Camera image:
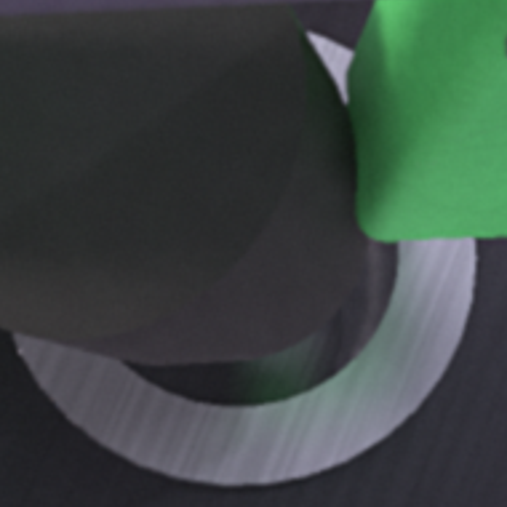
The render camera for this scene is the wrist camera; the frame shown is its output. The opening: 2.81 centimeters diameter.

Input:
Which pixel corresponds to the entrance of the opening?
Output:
x=233, y=243
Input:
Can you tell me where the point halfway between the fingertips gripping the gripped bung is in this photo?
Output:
x=131, y=158
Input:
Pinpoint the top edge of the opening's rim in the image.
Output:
x=227, y=88
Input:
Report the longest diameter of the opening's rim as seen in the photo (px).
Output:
331 px
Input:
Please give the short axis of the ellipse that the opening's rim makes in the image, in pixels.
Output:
316 px
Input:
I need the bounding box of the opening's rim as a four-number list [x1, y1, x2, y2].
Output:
[69, 88, 399, 407]
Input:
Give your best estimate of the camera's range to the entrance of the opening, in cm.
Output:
13.9 cm
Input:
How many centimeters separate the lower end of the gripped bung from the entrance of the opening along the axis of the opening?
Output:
Can't tell exactly from nearly end-on: about 0 to 1 cm. A side view would settle it.
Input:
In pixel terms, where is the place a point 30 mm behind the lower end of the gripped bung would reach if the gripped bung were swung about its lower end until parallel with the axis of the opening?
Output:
x=274, y=112
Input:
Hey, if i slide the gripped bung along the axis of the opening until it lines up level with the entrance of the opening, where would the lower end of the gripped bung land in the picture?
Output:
x=231, y=244
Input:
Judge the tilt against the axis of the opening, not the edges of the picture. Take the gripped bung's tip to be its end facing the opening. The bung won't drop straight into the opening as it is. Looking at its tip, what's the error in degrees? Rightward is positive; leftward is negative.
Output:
+22°
